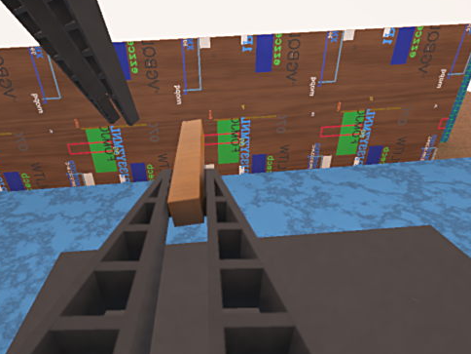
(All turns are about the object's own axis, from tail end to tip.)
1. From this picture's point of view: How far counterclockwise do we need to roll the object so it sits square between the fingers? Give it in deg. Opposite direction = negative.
-8

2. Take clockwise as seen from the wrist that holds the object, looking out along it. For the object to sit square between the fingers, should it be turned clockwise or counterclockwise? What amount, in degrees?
8 degrees clockwise

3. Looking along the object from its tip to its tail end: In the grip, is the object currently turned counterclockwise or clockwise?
Clockwise
